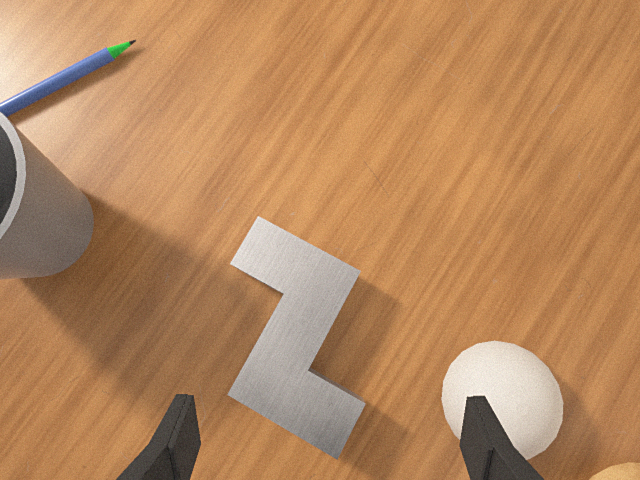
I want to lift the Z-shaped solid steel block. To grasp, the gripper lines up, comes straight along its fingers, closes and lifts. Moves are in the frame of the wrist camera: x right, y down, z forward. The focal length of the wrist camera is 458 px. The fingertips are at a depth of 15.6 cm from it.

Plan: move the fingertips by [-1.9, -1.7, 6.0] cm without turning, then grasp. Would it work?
No
